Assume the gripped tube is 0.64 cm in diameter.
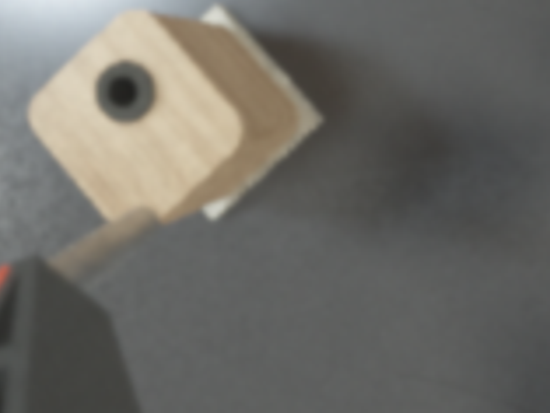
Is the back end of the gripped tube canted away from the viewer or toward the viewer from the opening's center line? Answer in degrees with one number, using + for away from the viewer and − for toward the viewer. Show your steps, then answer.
If it were straight, the gripped tube would be seen about 25° from end-on
It's seen about 15° from end-on
Its back end leans 25 - 15 = 10° toward the viewer, so its leading end points away from the viewer
Answer: -10
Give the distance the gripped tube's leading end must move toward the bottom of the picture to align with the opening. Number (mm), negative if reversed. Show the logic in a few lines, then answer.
Leading end at (142, 223), opening at (122, 92)
Gap along the axis ≈ 12.6 mm
Pushed straight in, it lands at (169, 212)
Its miss has a component of 127.6 px toward the bottom of the picture
Scale that way ≈ 5.16 px/mm
Offset = 127.6 / 5.16 = 24.7 mm
Answer: -24.7
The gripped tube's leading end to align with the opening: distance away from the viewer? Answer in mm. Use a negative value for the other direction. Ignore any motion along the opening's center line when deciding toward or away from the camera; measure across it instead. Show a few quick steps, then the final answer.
Leading end at (142, 223), opening at (122, 92)
Gap along the axis ≈ 12.6 mm
Pushed straight in, it lands at (169, 212)
Its miss has a component of 23.2 px toward the viewer
Scale that way ≈ 4.87 px/mm
Offset = 23.2 / 4.87 = 4.8 mm
Answer: 4.8
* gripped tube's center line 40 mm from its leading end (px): (76, 269)
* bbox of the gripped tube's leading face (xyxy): [124, 205, 160, 241]
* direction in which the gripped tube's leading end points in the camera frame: [-0.02, 0.02, 1.00]
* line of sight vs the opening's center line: 25°
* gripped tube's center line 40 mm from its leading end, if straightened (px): (20, 271)
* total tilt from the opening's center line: 11°
